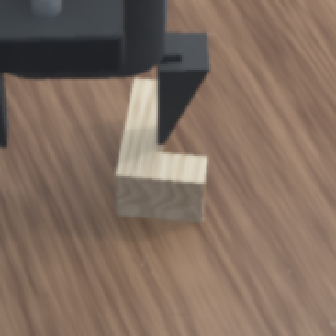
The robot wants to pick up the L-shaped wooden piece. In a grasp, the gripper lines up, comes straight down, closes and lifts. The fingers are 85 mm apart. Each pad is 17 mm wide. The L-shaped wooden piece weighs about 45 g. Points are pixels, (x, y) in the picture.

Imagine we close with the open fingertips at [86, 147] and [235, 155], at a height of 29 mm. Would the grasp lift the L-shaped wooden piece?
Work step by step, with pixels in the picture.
Way in: clear.
The fingers overlap it by 4 mm from their tips.
Width at the pads: 49 mm
Once gripped, the pads press on it head-on.
Weight: about 45 g
Center of mass: [152, 157], 10 mm horizontally from the middle of where it's gripped
The pads can hold that.
Answer: Yes
